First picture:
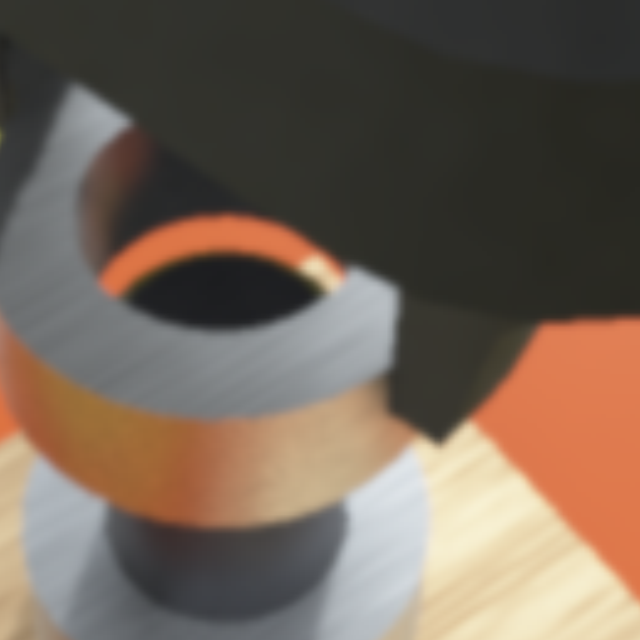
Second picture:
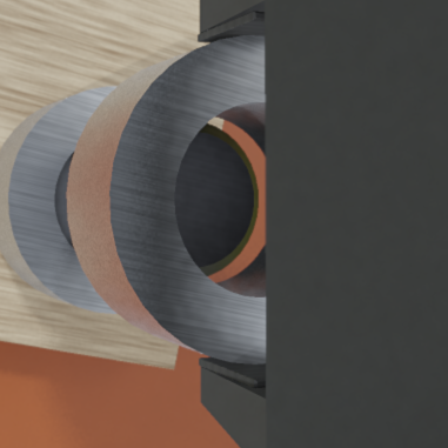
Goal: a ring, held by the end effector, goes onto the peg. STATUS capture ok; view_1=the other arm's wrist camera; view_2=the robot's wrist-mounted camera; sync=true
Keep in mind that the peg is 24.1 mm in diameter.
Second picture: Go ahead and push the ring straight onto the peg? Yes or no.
Yes. It's lined up and straight, so guide it straight on.
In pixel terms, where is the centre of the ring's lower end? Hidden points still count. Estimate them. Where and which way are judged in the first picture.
(223, 326)
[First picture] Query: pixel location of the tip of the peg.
(224, 342)
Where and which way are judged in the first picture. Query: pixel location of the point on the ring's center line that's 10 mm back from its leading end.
(222, 260)
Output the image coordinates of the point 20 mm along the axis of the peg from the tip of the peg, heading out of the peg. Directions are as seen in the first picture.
(222, 206)
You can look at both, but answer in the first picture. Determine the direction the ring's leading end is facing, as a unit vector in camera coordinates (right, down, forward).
[-0.05, 0.58, 0.81]
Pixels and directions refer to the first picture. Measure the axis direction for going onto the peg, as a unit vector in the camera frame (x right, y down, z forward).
[-0.05, 0.58, 0.81]
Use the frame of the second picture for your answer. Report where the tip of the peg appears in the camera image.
(194, 199)
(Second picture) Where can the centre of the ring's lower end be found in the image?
(202, 200)
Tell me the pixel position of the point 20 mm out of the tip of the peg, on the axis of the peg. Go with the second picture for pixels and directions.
(265, 199)
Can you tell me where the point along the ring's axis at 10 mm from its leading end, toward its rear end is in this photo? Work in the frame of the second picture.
(236, 200)
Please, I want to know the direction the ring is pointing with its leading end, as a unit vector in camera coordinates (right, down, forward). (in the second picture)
[-0.35, 0.00, 0.94]
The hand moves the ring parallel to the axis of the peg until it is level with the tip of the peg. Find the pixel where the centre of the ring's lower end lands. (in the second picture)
(194, 200)
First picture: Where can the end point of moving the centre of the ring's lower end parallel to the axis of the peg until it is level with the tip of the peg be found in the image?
(223, 342)
